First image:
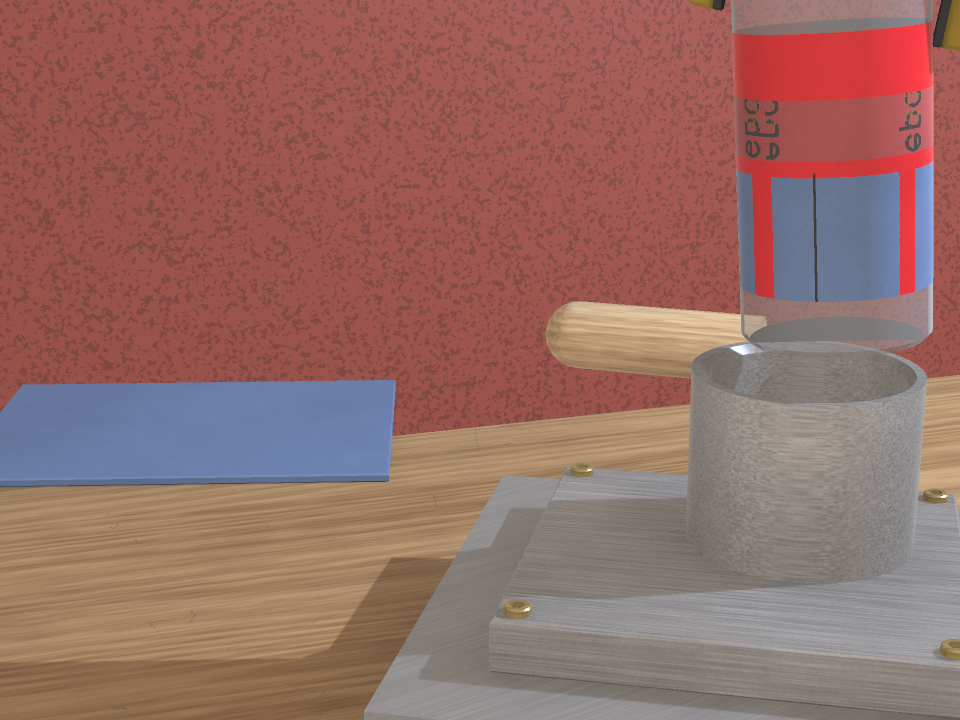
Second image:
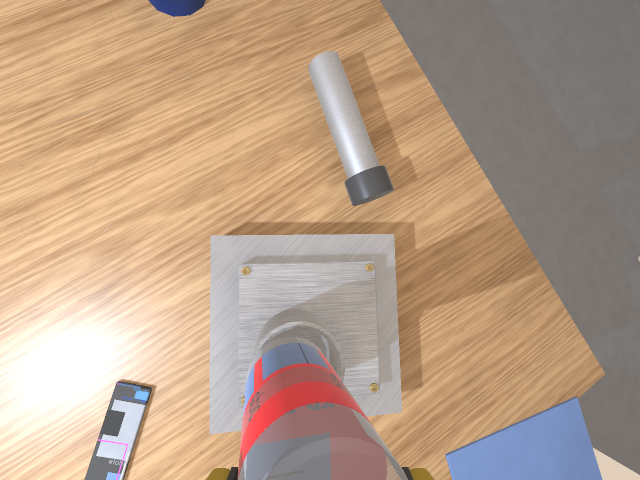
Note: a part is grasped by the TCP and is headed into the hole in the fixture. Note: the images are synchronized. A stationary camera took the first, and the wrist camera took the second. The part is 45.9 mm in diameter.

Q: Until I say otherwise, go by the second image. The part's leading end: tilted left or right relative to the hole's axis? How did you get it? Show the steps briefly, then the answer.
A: Leading end at [288, 377]
50 mm back along its center line: [302, 431]
If it were straight, that would be at [293, 430]
The difference has a component of 9.2 px right
At about 2.65 px/mm, that's 9.2 / 2.65 = 3.5 mm
Its rear end leans asin(3.5 / 50) = 4° that way, so its leading end points left
Final answer: Left
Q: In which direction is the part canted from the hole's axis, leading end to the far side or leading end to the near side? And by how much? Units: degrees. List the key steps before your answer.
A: If it were straight, the part would be seen about 22° from end-on
It's seen about 23° from end-on
Its rear end leans 23 - 22 = 1° to the far side, so its leading end points to the near side
Final answer: Near side, 1 degree
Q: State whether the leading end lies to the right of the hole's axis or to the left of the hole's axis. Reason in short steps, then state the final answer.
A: Leading end at [288, 377], hole at [298, 370]
Gap along the axis ≈ 9.1 mm
Pushed straight in, it lands at [287, 370]
Its miss has a component of 10.7 px left
Scale that way ≈ 1.7 px/mm
Offset = 10.7 / 1.7 = 6.3 mm
Final answer: Left
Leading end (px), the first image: [836, 336]
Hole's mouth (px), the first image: [807, 370]
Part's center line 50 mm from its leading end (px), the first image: [832, 132]
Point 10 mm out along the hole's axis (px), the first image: [809, 331]
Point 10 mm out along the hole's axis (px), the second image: [299, 376]
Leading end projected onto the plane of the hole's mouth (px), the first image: [833, 371]
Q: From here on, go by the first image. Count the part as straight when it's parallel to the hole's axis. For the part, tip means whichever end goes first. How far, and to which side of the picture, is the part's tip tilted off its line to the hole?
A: 4° to the right
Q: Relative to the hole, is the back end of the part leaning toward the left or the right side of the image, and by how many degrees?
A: Toward the left side, 4 degrees
